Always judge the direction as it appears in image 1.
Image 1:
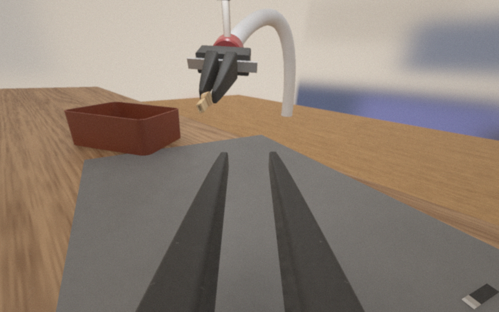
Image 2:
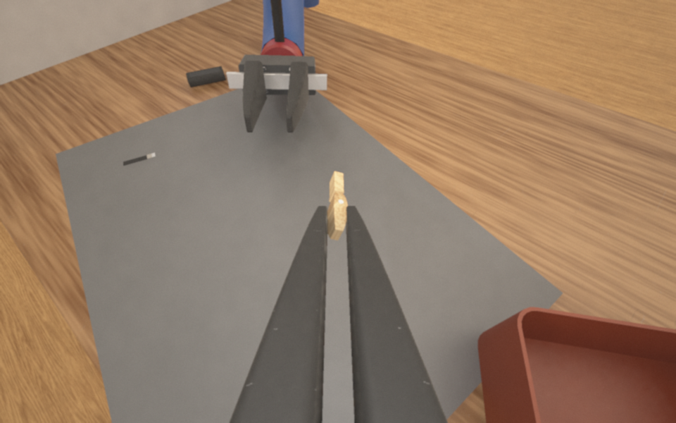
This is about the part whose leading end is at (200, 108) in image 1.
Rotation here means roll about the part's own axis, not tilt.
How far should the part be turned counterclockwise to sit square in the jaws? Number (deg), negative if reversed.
-19.2
